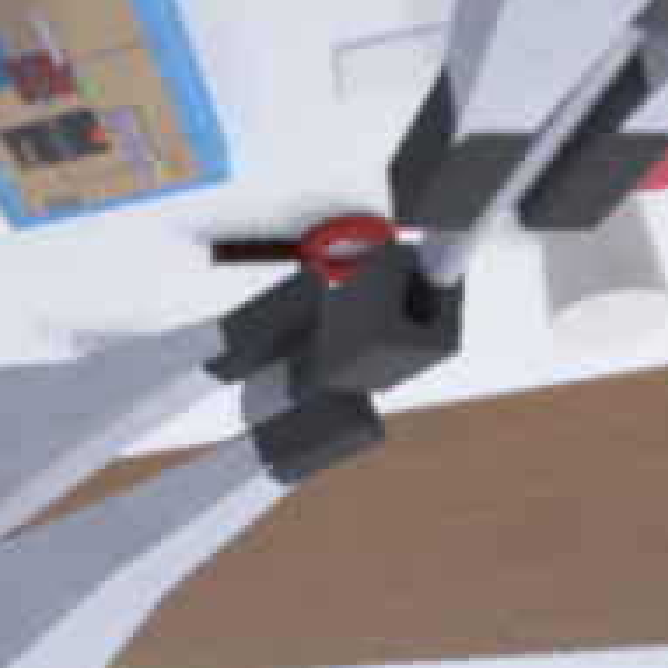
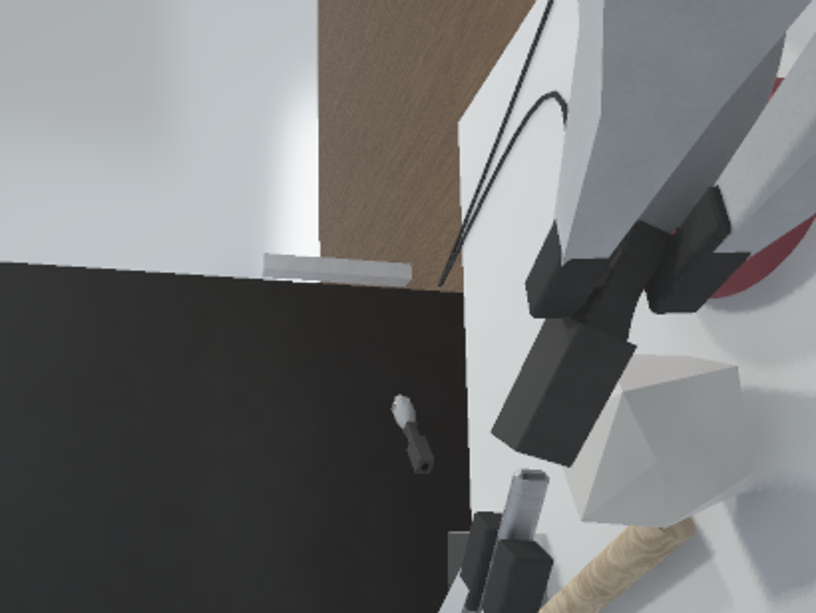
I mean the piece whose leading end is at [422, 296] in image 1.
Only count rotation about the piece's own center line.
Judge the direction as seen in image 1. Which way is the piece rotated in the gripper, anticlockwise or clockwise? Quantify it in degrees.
clockwise, 15°
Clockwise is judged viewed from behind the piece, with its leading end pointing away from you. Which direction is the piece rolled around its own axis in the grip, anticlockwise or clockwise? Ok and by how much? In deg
anticlockwise, 15°
